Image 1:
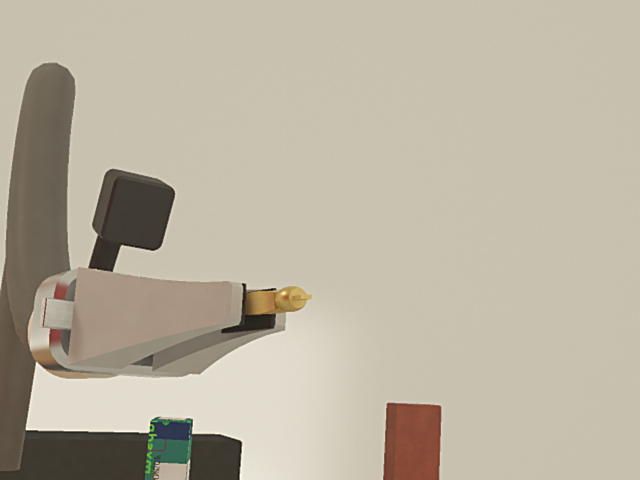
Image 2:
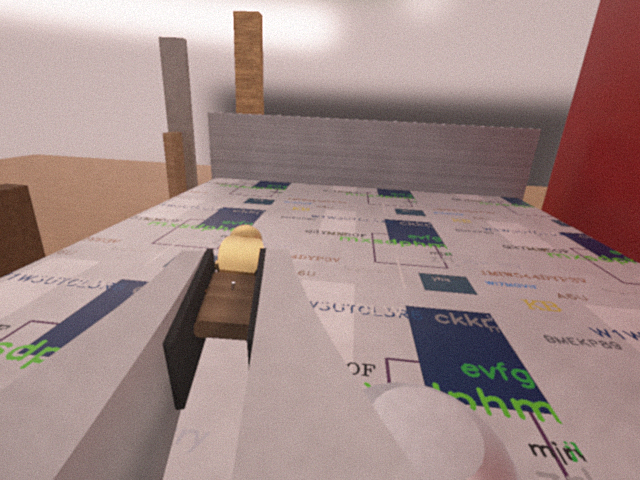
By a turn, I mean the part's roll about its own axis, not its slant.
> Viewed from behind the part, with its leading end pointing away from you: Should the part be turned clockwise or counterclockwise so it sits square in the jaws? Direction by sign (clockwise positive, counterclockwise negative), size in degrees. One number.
-8.5

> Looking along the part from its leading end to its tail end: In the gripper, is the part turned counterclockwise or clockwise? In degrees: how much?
Counterclockwise, 8.5°
